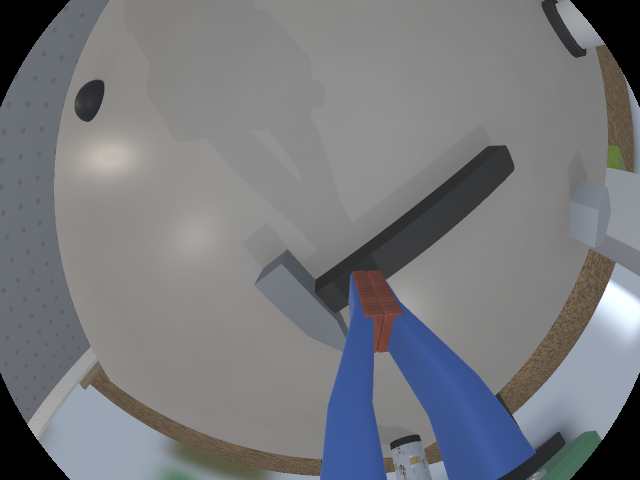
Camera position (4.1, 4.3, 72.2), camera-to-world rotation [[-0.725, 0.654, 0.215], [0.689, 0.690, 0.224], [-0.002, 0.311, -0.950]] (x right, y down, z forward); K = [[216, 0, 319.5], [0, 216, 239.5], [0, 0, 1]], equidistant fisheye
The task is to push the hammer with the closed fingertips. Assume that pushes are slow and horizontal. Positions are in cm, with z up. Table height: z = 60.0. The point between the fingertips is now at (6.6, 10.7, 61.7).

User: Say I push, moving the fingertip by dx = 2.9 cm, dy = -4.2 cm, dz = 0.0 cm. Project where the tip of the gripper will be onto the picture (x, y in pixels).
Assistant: (275, 271)

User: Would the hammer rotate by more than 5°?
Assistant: Yes

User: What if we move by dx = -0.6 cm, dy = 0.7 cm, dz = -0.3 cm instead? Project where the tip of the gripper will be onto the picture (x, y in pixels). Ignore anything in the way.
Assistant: (379, 286)
